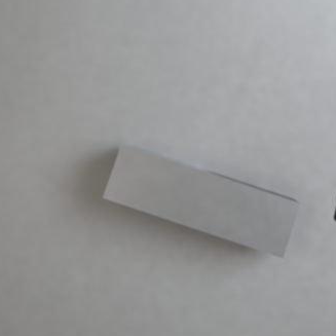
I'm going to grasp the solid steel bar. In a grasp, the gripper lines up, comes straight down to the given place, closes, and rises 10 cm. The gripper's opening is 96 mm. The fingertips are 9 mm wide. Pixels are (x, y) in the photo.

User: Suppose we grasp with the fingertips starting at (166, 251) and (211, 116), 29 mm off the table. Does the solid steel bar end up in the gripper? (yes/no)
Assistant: no
